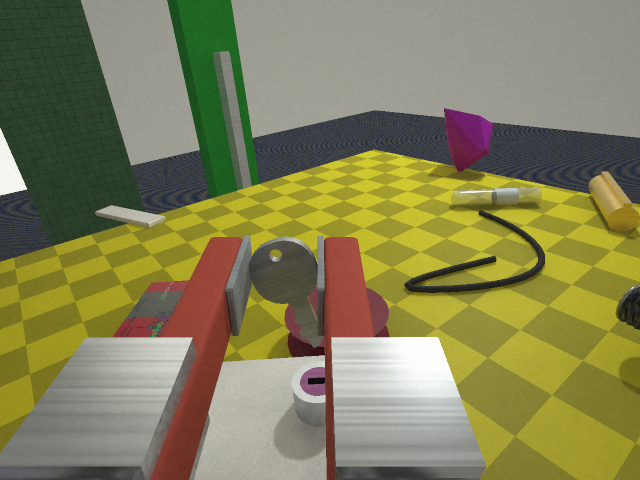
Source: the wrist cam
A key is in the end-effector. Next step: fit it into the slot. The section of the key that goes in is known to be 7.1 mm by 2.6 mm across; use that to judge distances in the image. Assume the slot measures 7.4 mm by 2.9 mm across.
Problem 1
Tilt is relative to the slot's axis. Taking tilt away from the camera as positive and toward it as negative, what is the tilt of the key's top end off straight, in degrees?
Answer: +9°
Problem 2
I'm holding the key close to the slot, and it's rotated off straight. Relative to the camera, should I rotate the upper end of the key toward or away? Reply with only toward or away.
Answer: toward
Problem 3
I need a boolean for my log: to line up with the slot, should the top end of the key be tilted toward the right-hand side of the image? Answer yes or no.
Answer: yes
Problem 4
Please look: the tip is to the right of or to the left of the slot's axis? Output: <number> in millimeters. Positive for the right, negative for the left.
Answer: +1
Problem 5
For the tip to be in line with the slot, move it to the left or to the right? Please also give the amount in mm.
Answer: 1 mm left
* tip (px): (316, 344)
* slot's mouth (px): (318, 380)
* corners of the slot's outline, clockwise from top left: (308, 378), (329, 377), (329, 383), (307, 384)
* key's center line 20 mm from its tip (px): (294, 293)
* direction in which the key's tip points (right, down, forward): [0.35, 0.88, 0.31]
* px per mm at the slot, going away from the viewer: 2.2
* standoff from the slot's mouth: 17 mm
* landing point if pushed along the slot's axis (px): (320, 380)
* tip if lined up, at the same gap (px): (314, 344)
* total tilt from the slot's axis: 18 deg
